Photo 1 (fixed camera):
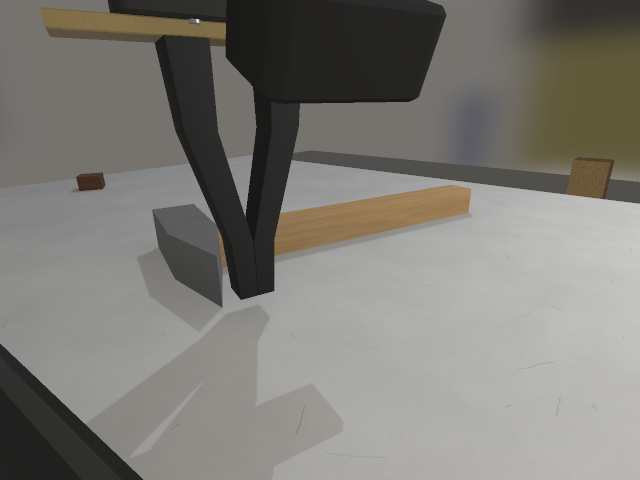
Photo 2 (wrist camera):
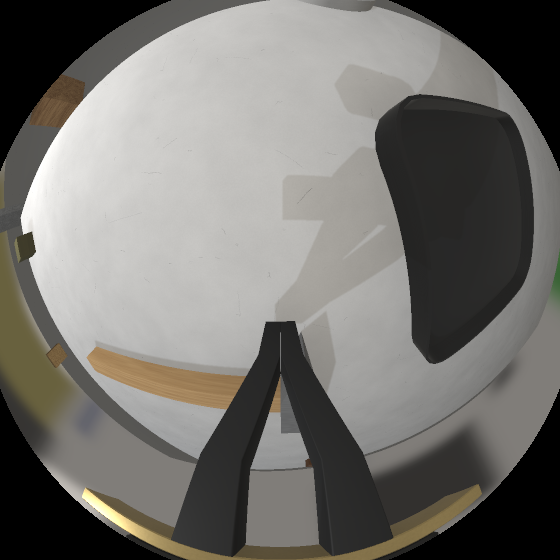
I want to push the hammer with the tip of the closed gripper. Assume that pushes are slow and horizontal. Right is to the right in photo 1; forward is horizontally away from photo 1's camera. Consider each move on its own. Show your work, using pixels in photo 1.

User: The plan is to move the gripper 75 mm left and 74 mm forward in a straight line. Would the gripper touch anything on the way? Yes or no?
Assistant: Path of the gripper's tip: (252, 289) to (165, 243)
Height above the table: 11 mm to 11 mm
After 7 mm, a finger hits the hammer at (215, 251).
Answer: Yes

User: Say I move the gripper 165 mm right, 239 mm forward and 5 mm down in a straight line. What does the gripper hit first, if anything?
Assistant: Path of the gripper's tip: (252, 289) to (435, 193)
Height above the table: 11 mm to 6 mm
After 127 mm, a finger hits the hammer at (371, 207).
Answer: The hammer

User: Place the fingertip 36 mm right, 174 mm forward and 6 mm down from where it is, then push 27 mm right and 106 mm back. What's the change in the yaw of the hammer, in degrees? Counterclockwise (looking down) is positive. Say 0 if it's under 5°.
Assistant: Center of mass: (214, 239)
Path: (320, 211) to (360, 251)
Looking along the push, its line passes 98 mm left of the center of mass.
Pushing on the left turns it clockwise.
Answer: -36

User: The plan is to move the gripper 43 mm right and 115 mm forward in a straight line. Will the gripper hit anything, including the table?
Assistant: Path of the gripper's tip: (252, 289) to (328, 223)
Height above the table: 11 mm to 11 mm
After 85 mm, a finger hits the hammer at (318, 217).
Answer: Yes

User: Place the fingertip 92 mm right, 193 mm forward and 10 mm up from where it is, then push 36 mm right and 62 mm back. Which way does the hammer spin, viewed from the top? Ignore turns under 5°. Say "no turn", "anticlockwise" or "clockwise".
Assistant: Center of mass: (214, 239)
Path: (376, 189) to (428, 204)
Looking along the push, its line passes 175 mm left of the center of mass.
Pushing on the left turns it clockwise.
Answer: clockwise

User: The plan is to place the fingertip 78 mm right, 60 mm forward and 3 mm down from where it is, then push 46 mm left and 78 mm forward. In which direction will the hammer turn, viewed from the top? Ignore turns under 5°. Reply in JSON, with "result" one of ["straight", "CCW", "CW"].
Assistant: Center of mass: (214, 239)
Path: (382, 251) to (316, 219)
Looking along the push, its line passes 96 mm right of the center of mass.
Pushing on the right turns it counterclockwise.
Answer: {"result": "CCW"}

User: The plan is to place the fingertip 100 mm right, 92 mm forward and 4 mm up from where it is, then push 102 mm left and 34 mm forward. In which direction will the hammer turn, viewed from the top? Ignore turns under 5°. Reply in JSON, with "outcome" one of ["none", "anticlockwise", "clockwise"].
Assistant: Center of mass: (214, 239)
Path: (405, 225) to (275, 215)
Looking along the push, its line passes 65 mm right of the center of mass.
Pushing on the right turns it counterclockwise.
Answer: {"outcome": "anticlockwise"}

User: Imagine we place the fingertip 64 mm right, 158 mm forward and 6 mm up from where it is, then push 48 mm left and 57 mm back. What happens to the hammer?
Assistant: Center of mass: (214, 239)
Path: (350, 203) to (294, 222)
Looking along the push, its line passes 21 mm left of the center of mass.
Pushing on the left turns it clockwise.
Answer: It slides, and turns clockwise by about 15° (seen from above).
